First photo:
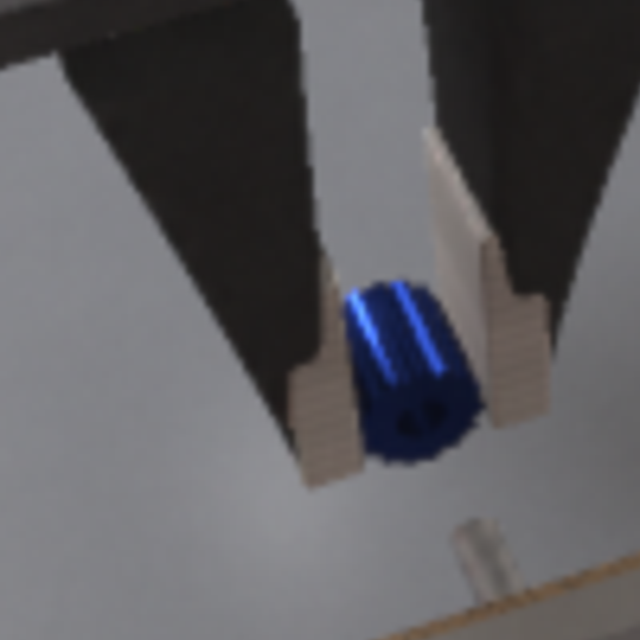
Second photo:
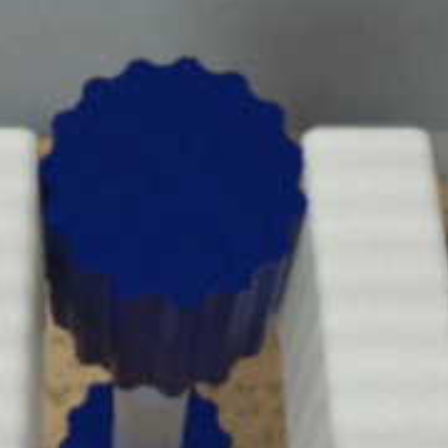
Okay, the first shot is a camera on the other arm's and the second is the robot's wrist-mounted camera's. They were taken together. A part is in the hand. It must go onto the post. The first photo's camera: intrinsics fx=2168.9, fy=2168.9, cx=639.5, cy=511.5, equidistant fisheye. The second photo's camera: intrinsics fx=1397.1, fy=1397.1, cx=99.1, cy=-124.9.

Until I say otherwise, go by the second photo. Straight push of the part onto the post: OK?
Yes. It's lined up and straight, so guide it straight on.
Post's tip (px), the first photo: x=474, y=534
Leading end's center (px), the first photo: x=421, y=419
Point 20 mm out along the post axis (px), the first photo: x=410, y=397
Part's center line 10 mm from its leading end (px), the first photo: x=392, y=355
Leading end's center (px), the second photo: x=163, y=278
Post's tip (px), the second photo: x=153, y=368
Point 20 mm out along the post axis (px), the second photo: x=163, y=254
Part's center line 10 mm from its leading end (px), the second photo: x=169, y=208
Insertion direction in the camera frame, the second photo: [0.00, 0.62, 0.79]
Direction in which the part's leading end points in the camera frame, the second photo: [0.00, 0.62, 0.79]
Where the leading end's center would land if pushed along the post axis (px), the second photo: x=154, y=368
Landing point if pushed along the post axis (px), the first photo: x=475, y=534
